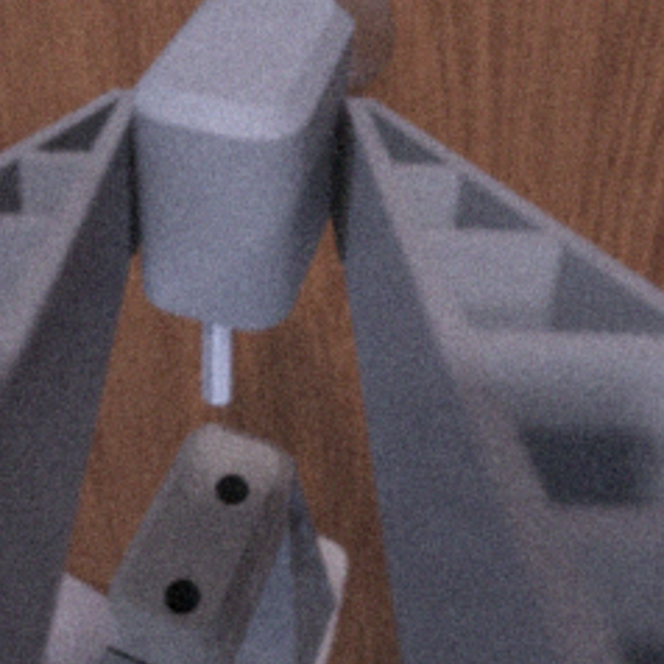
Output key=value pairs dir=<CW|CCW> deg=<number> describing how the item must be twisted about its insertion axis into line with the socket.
dir=CW deg=4
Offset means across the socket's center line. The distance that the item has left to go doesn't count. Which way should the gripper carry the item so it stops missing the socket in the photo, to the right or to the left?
It should carry it to the left.
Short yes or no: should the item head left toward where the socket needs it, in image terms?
Yes
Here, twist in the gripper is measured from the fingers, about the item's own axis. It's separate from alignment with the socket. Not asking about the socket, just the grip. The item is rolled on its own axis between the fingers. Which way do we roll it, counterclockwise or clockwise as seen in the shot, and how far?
Counterclockwise, 17°
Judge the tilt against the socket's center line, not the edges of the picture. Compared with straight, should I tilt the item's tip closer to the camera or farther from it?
Farther from the camera.
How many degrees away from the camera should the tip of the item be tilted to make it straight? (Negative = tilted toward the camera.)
6°
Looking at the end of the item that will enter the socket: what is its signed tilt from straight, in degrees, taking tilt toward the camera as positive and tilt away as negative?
6°
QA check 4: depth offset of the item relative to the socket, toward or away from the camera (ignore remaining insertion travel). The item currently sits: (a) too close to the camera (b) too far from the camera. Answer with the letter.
b
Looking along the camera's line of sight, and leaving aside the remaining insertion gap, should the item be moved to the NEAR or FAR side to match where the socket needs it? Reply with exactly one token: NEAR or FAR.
NEAR
